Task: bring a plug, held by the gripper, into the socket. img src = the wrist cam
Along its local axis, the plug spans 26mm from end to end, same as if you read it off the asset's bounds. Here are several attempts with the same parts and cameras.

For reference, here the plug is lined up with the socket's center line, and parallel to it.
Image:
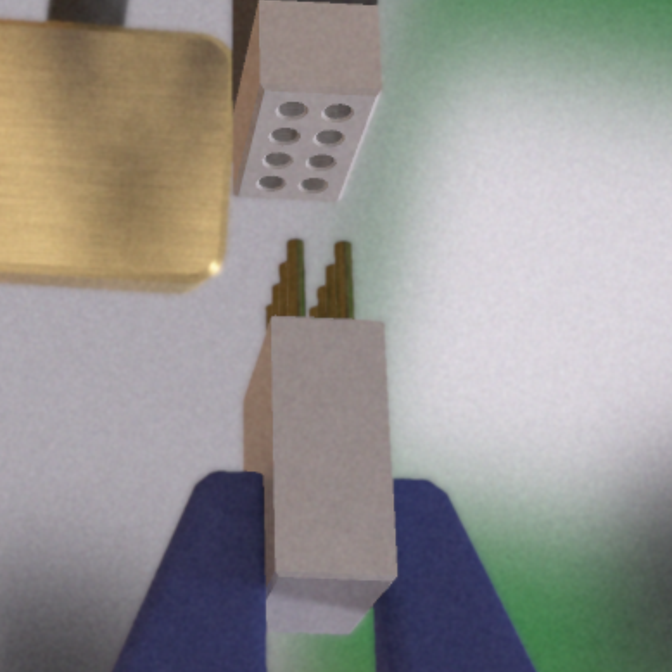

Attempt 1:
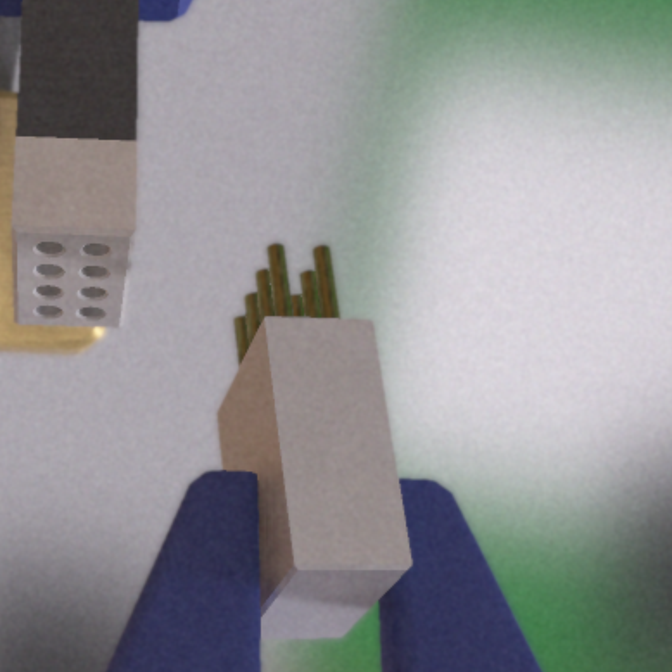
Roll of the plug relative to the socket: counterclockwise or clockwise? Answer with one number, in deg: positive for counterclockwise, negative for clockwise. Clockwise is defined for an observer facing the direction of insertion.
-6

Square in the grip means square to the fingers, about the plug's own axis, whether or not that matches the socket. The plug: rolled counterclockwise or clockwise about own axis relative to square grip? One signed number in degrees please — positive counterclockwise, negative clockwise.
-6

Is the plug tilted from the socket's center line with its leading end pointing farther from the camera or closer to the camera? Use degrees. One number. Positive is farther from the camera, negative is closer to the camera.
3

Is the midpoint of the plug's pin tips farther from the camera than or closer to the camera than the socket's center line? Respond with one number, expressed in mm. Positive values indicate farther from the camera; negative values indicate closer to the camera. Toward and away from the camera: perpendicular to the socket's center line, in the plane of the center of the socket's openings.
-0.8

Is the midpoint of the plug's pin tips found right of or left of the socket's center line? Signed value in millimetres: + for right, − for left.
16.2

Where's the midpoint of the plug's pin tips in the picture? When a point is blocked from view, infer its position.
(279, 285)

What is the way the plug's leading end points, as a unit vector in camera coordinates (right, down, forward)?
[-0.06, -0.90, 0.44]

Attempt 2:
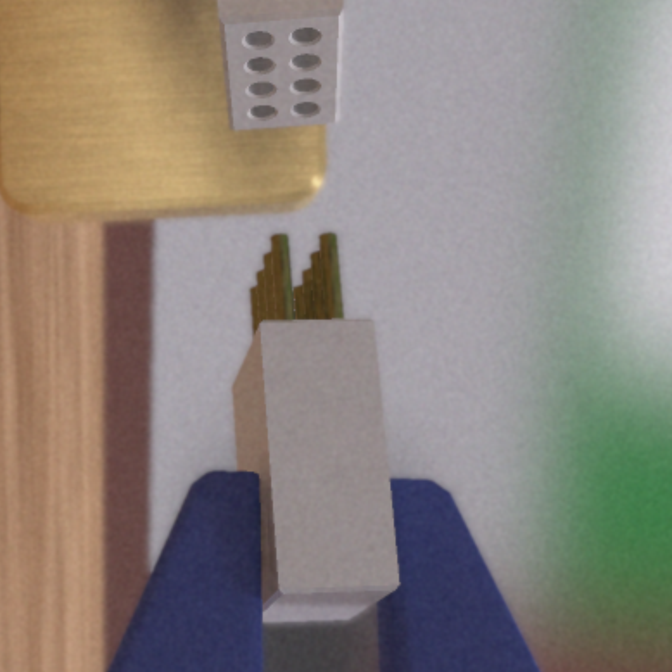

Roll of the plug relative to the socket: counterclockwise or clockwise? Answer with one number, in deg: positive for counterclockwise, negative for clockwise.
-10

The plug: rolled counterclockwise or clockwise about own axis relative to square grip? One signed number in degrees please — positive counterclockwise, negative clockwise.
0

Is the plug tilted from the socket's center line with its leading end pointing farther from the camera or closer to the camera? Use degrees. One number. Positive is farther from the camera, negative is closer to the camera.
-4

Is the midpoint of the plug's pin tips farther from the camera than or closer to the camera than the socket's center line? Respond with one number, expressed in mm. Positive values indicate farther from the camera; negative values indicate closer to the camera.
0.3

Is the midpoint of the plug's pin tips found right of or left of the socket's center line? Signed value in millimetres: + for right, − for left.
-0.1

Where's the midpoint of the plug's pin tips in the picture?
(291, 263)

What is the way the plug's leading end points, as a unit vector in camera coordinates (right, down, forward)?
[-0.04, -0.96, 0.27]

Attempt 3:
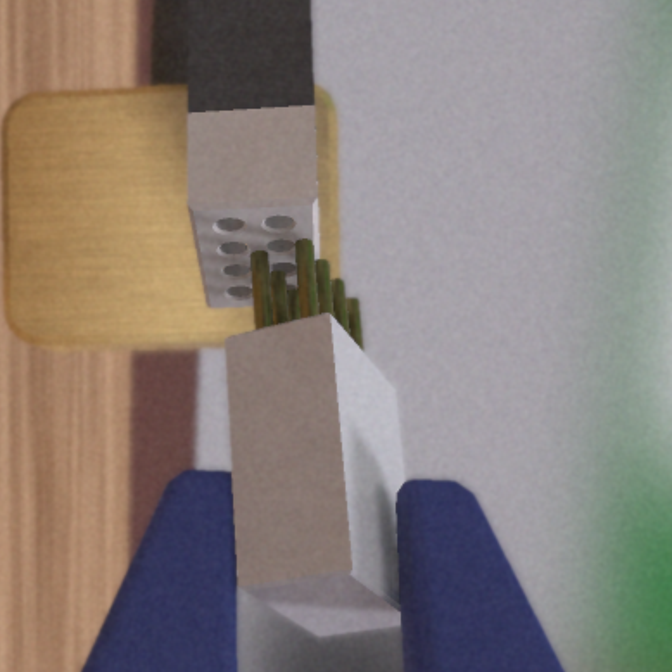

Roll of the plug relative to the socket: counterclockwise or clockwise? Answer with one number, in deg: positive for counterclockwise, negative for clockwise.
19

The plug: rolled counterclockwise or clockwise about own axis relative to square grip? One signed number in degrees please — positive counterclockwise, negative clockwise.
30

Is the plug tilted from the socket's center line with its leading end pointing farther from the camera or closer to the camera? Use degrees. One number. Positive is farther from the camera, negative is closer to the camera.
0

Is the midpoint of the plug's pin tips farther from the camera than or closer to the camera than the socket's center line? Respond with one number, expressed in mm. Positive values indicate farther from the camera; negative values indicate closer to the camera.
2.5

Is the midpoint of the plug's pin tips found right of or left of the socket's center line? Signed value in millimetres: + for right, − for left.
3.6

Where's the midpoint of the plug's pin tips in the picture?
(306, 278)

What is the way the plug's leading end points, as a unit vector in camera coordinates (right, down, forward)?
[-0.02, -0.92, 0.39]

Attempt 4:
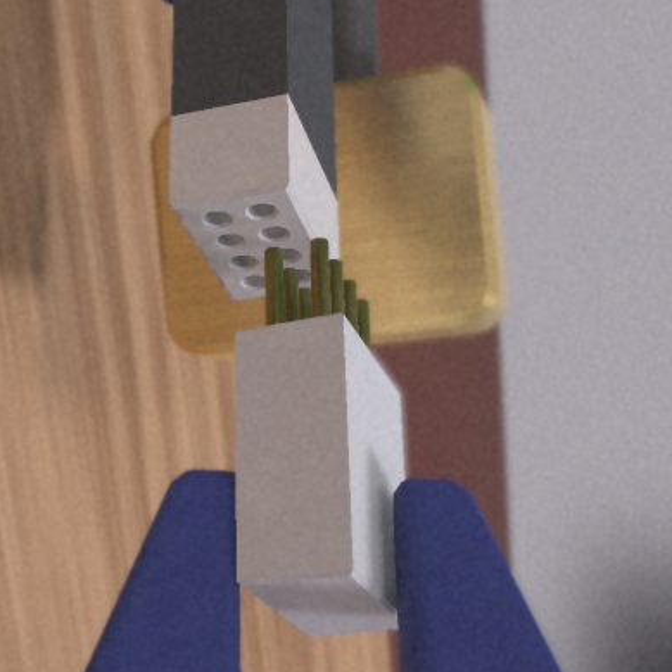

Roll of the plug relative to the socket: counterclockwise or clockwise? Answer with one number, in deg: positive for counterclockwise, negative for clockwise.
4

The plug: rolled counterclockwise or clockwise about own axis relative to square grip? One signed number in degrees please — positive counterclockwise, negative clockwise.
28

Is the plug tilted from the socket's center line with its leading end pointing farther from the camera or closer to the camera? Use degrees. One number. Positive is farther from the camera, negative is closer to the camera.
-1

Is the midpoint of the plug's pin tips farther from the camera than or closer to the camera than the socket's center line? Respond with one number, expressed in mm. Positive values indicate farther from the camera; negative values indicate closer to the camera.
-0.5

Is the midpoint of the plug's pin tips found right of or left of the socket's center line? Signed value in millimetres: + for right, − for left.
4.5

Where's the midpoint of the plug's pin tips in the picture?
(318, 277)

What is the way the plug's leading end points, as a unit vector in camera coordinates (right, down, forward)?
[0.03, -0.92, 0.38]

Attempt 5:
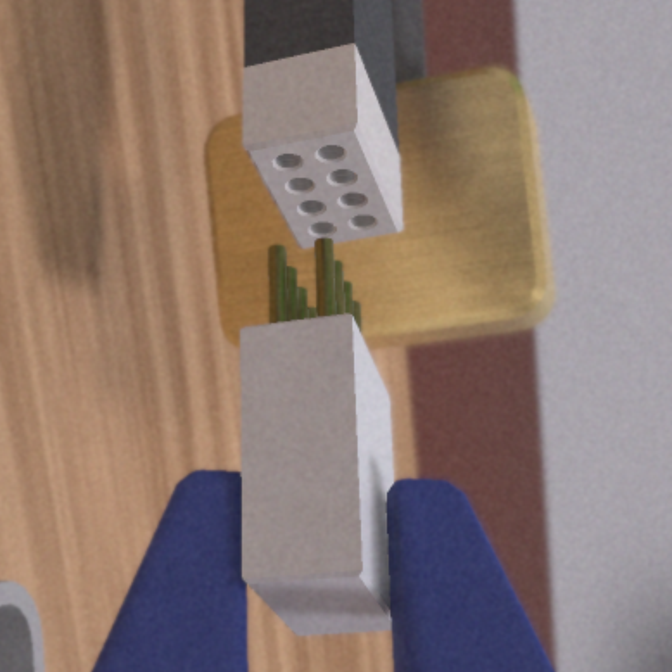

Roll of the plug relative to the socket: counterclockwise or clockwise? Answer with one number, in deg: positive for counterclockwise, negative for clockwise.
-3

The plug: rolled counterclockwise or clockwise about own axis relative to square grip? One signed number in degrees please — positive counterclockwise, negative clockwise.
23

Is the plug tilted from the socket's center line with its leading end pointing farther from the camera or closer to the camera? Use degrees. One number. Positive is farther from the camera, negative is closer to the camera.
-3

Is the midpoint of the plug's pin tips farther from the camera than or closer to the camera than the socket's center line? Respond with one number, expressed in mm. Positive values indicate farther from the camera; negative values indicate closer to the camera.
-4.6

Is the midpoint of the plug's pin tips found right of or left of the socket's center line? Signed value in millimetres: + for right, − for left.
-1.0

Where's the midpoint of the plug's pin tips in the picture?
(315, 277)

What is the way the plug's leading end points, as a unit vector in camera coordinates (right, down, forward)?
[0.03, -0.92, 0.38]

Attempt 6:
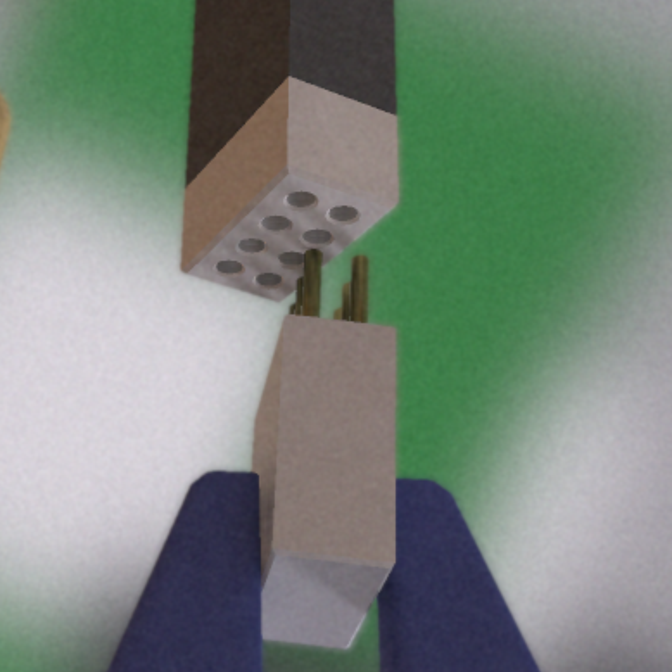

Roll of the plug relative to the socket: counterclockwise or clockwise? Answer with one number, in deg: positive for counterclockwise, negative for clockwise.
22

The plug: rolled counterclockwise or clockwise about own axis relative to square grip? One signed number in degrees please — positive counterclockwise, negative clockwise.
0

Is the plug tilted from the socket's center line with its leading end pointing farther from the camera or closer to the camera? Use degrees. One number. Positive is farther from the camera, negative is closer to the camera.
5

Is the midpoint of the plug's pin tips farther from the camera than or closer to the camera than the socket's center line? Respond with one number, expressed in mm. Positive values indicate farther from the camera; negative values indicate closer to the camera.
6.7

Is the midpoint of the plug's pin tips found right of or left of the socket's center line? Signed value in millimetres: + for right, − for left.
3.0

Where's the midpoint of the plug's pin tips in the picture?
(323, 297)

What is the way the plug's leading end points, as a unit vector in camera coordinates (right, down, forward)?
[0.10, -0.86, 0.50]
